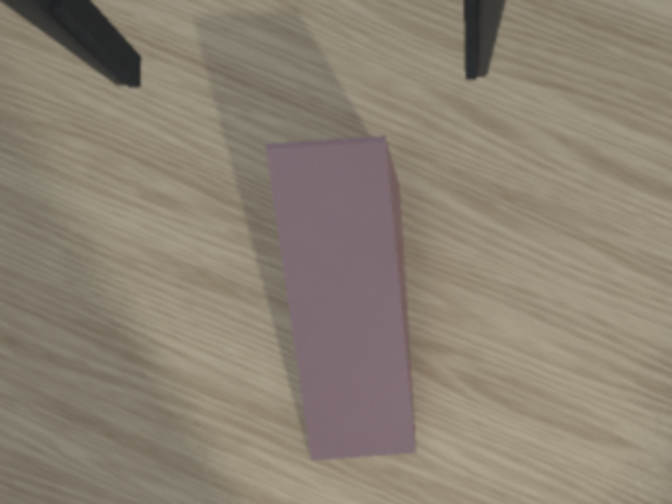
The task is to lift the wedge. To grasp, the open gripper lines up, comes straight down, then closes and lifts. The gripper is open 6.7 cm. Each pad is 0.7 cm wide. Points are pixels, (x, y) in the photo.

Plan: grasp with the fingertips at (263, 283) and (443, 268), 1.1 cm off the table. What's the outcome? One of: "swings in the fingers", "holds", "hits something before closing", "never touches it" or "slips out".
holds
